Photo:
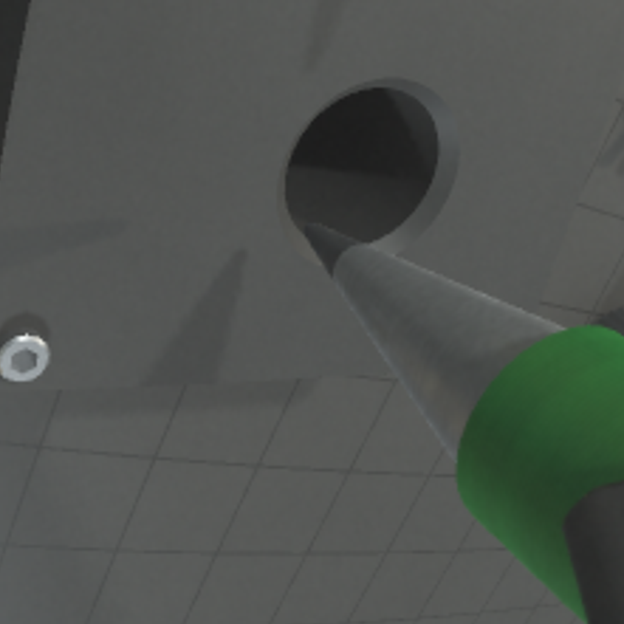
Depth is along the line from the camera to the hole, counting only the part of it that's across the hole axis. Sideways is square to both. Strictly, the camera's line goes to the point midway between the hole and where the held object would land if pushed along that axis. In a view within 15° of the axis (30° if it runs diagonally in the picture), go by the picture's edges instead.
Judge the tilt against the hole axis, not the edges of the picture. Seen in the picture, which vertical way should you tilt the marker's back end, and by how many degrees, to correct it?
Down, 3°

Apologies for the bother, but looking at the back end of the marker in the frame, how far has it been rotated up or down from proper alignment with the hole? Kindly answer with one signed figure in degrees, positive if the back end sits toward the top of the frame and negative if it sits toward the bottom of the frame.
+3°

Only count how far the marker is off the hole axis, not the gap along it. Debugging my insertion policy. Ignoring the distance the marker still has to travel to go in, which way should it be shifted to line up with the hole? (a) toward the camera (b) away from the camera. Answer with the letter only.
b

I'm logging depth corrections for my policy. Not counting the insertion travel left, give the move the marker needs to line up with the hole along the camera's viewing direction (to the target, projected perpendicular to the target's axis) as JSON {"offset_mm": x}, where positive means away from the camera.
{"offset_mm": 11.1}

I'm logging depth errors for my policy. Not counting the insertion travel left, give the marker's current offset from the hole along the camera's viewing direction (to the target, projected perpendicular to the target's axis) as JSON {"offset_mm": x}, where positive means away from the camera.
{"offset_mm": -11.1}

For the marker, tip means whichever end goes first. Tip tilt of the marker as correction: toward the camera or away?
As correction, the tip should be tilted 6° toward the camera.

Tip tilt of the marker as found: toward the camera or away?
As found, the tip is tilted 6° away from the camera.

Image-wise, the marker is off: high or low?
Low

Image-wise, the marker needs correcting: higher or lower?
Higher
